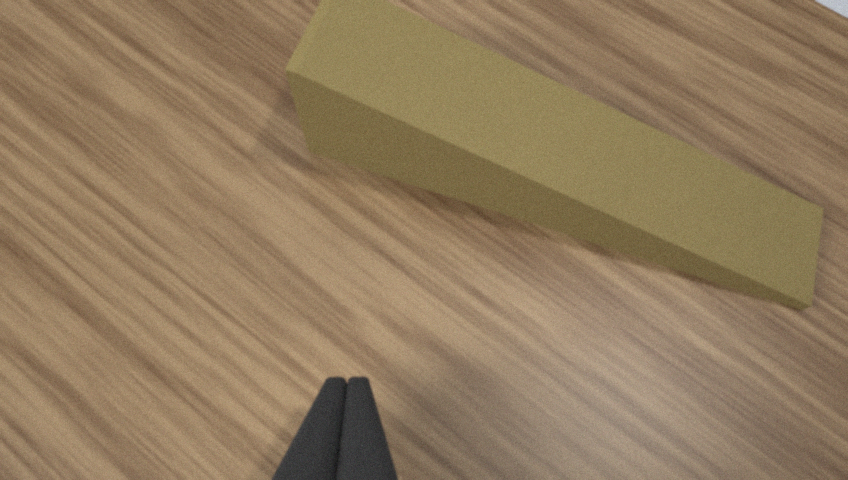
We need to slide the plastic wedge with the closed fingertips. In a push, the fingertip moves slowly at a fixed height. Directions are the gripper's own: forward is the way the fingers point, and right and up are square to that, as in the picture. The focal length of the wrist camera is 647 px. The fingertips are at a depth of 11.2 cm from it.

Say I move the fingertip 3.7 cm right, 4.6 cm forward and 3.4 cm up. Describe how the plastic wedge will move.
It slides, and turns counterclockwise by about 25° (seen from above).

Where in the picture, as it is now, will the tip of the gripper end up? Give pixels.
[536, 121]
